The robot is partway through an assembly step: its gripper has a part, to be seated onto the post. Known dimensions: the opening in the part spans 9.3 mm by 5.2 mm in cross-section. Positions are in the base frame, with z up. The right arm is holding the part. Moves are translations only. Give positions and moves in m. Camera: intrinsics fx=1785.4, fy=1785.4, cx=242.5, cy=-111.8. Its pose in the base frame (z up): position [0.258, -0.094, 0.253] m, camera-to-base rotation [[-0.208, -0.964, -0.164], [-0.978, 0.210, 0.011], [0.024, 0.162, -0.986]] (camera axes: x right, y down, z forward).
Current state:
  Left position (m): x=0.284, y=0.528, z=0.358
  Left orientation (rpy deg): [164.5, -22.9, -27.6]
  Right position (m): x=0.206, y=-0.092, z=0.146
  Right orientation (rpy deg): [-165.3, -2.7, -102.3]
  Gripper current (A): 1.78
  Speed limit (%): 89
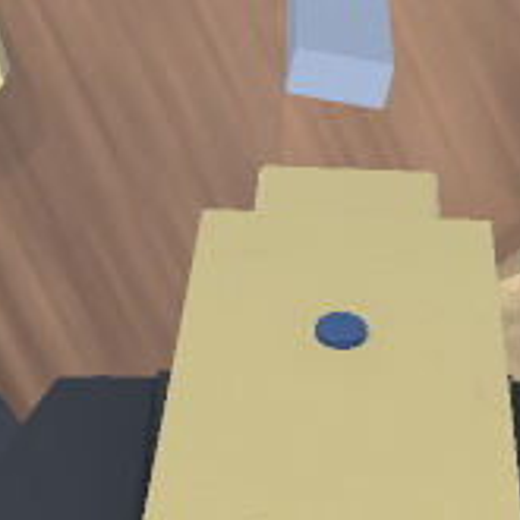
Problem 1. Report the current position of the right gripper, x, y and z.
x=0.206, y=-0.092, z=0.146
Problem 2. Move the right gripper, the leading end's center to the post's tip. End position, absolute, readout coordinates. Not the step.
x=0.211, y=-0.094, z=0.126
